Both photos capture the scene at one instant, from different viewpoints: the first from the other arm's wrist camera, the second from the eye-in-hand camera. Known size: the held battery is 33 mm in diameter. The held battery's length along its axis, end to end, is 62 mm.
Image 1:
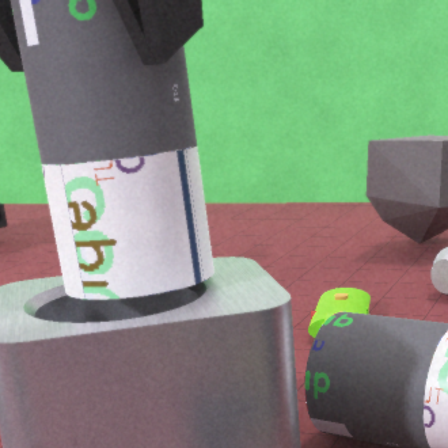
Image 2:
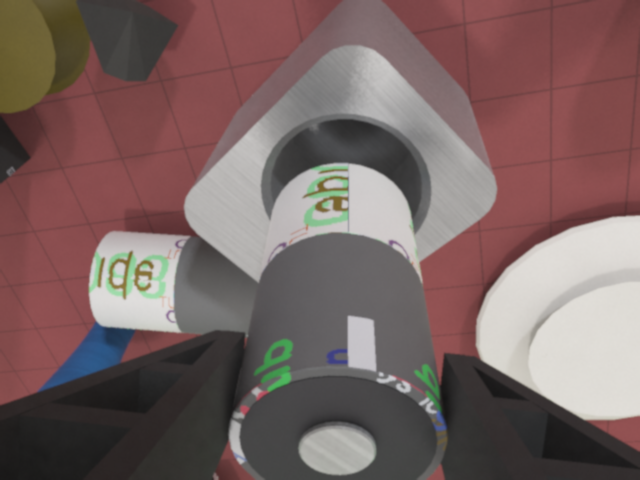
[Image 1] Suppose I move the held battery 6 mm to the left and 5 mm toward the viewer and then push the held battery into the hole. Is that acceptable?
Not yet. Swing the held battery's tail end 3° toward the viewer, pivoting on its leading end. Then make that move, and guide it straight in.
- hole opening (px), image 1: [116, 295]
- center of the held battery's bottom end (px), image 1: [140, 282]
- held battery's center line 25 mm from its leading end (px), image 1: [122, 167]
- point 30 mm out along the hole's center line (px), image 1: [96, 153]
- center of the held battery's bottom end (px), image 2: [340, 225]
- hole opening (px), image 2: [344, 194]
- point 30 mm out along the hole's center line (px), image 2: [335, 271]
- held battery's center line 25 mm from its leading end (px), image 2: [339, 292]
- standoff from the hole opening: 1 mm
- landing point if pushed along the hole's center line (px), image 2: [341, 222]
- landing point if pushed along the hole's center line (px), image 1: [141, 287]
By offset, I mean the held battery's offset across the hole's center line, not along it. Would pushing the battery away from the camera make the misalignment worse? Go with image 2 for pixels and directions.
Yes
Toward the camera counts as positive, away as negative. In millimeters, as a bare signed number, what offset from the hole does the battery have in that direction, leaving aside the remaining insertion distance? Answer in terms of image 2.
-8
